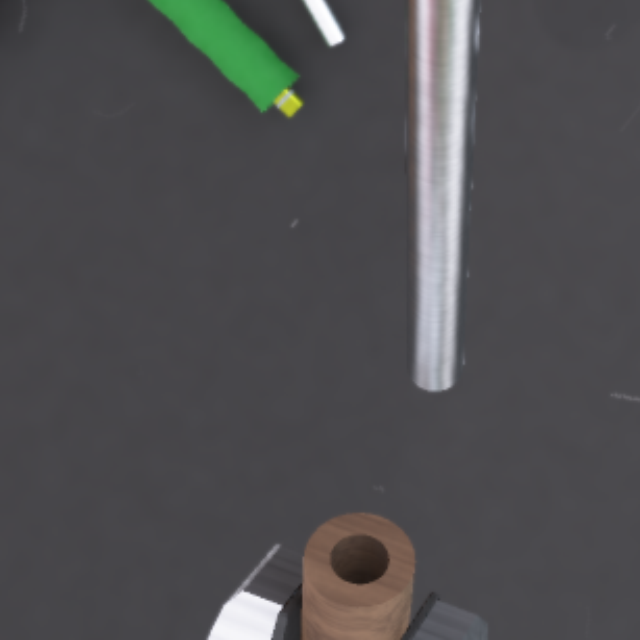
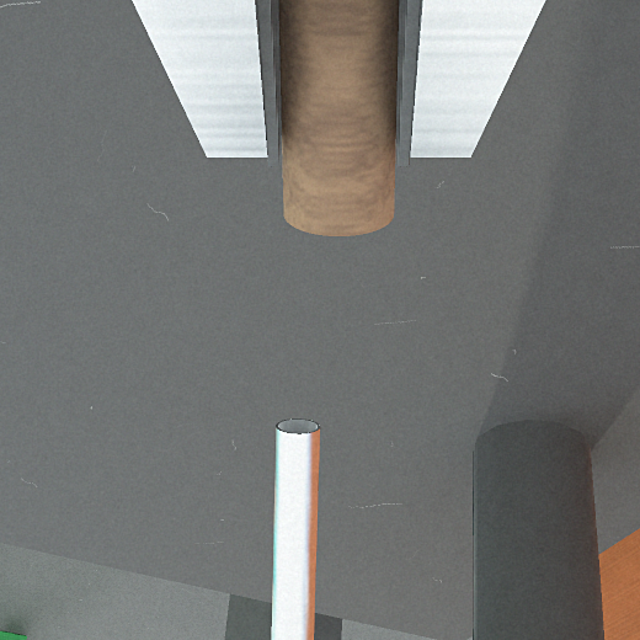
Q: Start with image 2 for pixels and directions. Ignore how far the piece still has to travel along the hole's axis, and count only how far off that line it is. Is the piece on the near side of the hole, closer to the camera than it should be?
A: No
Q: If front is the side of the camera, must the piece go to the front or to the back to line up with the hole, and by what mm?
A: To the front, 3.8 mm.
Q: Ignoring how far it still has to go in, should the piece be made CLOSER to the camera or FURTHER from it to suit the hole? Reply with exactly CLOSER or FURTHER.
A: CLOSER
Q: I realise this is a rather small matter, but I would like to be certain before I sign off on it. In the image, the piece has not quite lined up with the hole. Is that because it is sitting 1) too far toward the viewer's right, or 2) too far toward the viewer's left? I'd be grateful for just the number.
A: 2
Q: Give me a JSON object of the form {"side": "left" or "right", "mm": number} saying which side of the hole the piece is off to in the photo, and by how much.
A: {"side": "left", "mm": 4.9}
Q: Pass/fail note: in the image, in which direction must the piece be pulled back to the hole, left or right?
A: Right
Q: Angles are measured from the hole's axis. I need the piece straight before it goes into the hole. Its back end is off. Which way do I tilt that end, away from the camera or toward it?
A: Away from the camera.
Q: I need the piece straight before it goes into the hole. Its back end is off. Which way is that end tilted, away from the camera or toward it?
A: Toward the camera.
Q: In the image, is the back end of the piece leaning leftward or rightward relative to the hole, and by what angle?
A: Leftward, 2.2°
